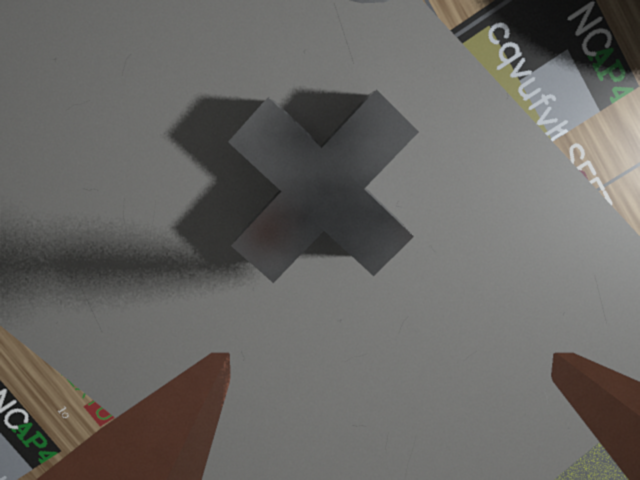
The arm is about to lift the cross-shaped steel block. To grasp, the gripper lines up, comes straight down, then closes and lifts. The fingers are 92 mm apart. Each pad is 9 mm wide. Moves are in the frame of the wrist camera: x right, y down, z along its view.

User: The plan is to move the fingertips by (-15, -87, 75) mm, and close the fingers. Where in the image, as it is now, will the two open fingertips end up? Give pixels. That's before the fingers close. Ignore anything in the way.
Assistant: (224, 120) and (439, 121)

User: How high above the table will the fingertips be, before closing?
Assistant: 13 mm

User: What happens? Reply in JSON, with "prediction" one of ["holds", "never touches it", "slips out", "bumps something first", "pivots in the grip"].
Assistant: {"prediction": "slips out"}
